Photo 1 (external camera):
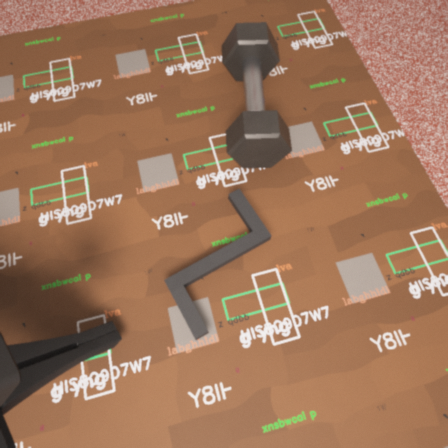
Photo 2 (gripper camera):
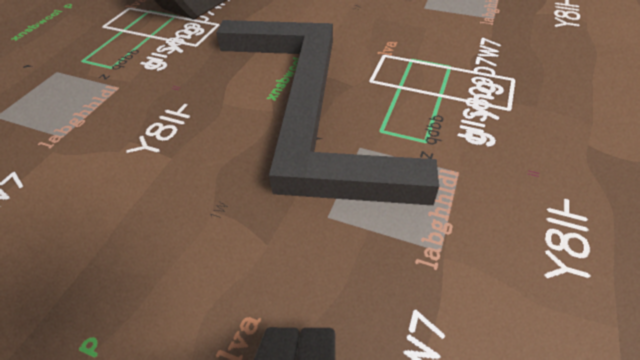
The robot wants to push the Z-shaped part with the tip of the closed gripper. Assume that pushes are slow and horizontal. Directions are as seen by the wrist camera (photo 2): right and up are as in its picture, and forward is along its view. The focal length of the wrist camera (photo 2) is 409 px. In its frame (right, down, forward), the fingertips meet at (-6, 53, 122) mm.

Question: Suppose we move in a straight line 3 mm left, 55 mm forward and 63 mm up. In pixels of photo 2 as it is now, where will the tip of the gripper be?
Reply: (300, 154)

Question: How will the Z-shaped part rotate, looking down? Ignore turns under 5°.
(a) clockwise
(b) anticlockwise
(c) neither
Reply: c
